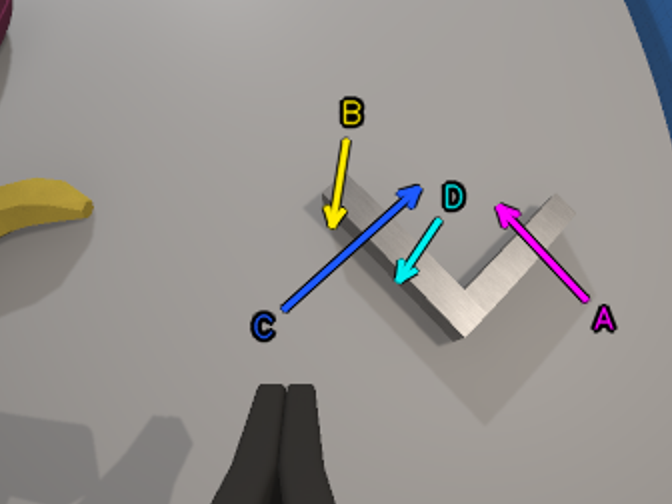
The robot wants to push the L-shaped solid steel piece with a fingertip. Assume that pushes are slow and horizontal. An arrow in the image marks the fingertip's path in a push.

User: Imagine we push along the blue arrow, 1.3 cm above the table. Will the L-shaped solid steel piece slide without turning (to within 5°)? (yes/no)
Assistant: no
